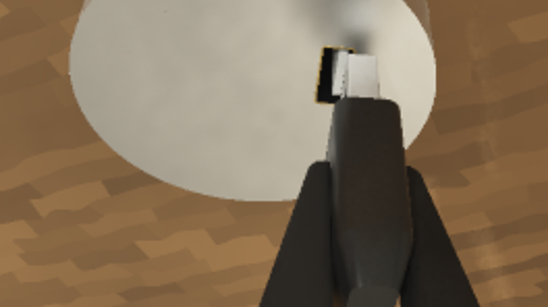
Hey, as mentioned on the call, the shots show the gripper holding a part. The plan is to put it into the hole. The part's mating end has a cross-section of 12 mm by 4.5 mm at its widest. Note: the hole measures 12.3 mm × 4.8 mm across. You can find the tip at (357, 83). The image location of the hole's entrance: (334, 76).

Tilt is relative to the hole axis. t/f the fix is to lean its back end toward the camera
false
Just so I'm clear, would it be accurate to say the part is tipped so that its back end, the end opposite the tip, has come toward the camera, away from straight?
Yes
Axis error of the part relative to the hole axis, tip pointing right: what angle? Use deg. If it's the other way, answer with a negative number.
-1
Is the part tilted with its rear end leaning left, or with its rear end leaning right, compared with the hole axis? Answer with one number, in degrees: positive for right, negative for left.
1
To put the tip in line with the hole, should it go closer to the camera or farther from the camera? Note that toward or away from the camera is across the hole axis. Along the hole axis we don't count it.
farther
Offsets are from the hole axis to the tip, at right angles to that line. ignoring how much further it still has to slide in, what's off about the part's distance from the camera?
it's too close
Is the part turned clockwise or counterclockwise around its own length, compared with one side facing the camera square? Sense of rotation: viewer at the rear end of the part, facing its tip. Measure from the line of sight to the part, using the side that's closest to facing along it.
clockwise
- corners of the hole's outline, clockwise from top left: (323, 47), (354, 49), (344, 104), (315, 102)
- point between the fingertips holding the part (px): (361, 176)
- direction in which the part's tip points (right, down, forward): [0.00, -0.71, 0.70]
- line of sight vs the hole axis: 45°
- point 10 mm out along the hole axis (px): (334, 123)
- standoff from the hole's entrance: 3.0 mm
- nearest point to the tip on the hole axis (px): (334, 90)
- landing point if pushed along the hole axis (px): (356, 70)
